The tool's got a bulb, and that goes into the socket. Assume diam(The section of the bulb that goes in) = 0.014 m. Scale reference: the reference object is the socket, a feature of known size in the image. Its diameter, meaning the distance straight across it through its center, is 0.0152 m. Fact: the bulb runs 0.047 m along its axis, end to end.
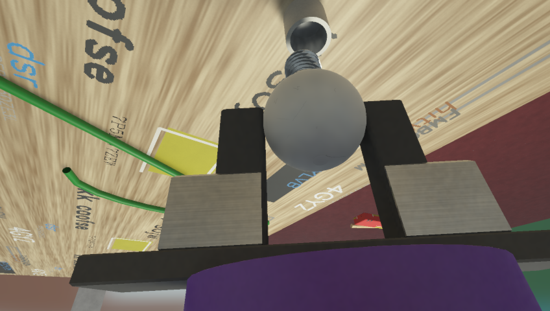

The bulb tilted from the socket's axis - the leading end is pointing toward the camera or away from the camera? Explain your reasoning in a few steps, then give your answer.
Leading end at (301, 65)
30 mm back along its center line: (312, 117)
If it were straight, that would be at (311, 123)
The difference has a component of 5.8 px toward the camera
At about 2.08 px/mm, that's 5.8 / 2.08 = 2.8 mm
Its rear end leans asin(2.8 / 30) = 5° that way, so its leading end points away from the camera
Final answer: away

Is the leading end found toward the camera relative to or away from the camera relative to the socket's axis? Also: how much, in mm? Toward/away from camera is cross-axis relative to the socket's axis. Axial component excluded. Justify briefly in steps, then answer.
Leading end at (301, 65), socket at (308, 39)
Gap along the axis ≈ 13.3 mm
Pushed straight in, it lands at (298, 45)
Its miss has a component of 2.9 px away from the camera
Scale that way ≈ 2.2 px/mm
Offset = 2.9 / 2.2 = 1.3 mm
Final answer: 1.3 mm away

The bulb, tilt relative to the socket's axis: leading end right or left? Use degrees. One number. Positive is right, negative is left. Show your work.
Leading end at (301, 65)
30 mm back along its center line: (312, 117)
If it were straight, that would be at (311, 123)
The difference has a component of 2.1 px right
At about 3.2 px/mm, that's 2.1 / 3.2 = 0.7 mm
Its rear end leans asin(0.7 / 30) = 1° that way, so its leading end points left
Final answer: -1
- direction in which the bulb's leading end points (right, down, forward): [-0.04, -0.77, 0.64]
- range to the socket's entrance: 11.5 cm
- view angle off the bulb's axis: 32°
